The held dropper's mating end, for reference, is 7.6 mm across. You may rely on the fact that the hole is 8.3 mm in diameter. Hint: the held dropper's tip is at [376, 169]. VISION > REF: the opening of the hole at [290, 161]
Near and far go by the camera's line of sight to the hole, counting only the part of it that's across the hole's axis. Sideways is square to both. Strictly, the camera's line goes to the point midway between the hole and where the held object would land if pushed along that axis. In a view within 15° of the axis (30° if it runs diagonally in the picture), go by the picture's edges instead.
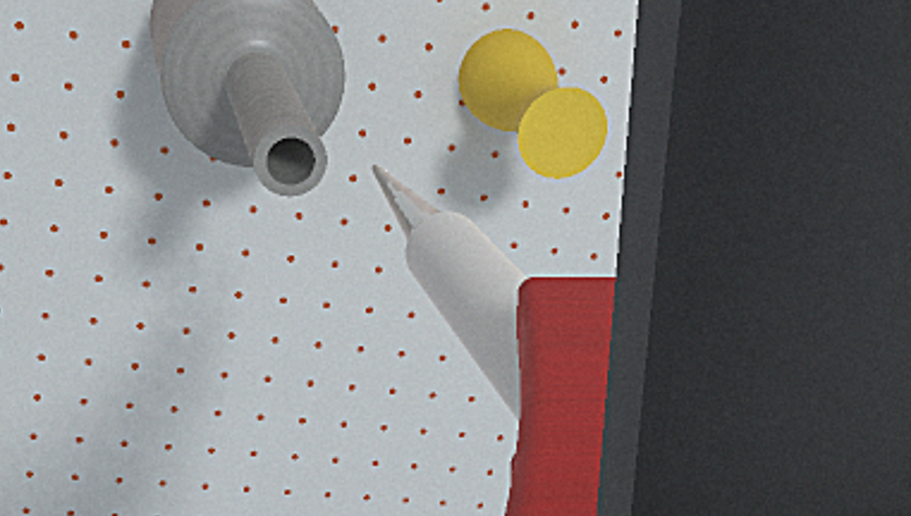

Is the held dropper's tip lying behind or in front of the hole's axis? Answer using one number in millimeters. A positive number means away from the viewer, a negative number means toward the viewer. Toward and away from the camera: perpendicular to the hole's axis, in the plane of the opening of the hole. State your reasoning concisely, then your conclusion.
Leading end at [376, 169], hole at [290, 161]
Gap along the axis ≈ 2.7 mm
Pushed straight in, it lands at [372, 163]
Its miss has a component of 40.4 px away from the viewer
Scale that way ≈ 5.66 px/mm
Offset = 40.4 / 5.66 = 7.1 mm
Answer: +7.1

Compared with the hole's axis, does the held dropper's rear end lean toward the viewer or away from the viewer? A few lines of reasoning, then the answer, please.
If it were straight, the held dropper would be seen about 22° from end-on
It's seen about 17° from end-on
Its rear end leans 22 - 17 = 5° toward the viewer, so its leading end points away from the viewer
Answer: Toward
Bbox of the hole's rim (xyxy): [266, 137, 315, 185]
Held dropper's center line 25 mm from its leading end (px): [408, 207]
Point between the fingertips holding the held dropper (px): [574, 391]
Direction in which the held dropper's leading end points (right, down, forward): [-0.23, -0.41, 0.88]
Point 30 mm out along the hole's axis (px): [319, 227]
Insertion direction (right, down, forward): [-0.23, -0.50, 0.84]
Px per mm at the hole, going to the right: 6.0
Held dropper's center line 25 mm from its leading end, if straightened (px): [408, 222]
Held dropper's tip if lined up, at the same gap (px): [293, 166]
